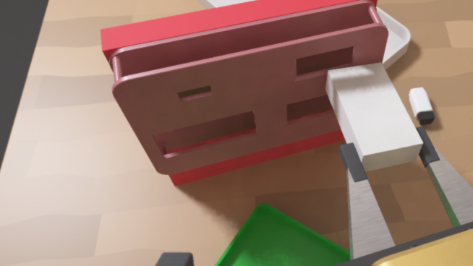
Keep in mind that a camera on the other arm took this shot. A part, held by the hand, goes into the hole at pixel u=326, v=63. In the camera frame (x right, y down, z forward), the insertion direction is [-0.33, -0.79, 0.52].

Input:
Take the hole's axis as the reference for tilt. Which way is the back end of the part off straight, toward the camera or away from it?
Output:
Toward the camera, by 6°.
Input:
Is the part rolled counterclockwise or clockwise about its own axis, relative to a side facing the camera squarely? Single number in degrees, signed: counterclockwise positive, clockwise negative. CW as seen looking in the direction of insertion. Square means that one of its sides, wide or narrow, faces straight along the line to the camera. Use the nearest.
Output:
-24
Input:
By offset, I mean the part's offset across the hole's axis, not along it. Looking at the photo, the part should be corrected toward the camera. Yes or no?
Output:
Yes
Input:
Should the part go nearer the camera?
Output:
Yes
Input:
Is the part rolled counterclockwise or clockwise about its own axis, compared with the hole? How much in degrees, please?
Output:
Clockwise, 5°
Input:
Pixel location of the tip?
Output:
(353, 75)
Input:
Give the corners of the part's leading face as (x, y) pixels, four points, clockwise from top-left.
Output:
(327, 70), (381, 62), (376, 80), (325, 89)
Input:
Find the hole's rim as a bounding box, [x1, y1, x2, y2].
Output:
[296, 47, 355, 79]
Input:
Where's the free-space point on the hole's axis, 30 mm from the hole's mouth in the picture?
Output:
(340, 99)
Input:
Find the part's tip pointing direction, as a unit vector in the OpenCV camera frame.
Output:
[-0.31, -0.73, 0.62]
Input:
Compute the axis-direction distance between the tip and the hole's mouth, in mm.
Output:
2.8 mm
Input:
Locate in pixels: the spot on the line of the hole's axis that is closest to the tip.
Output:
(327, 66)
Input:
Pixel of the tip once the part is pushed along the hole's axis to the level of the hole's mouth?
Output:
(351, 72)
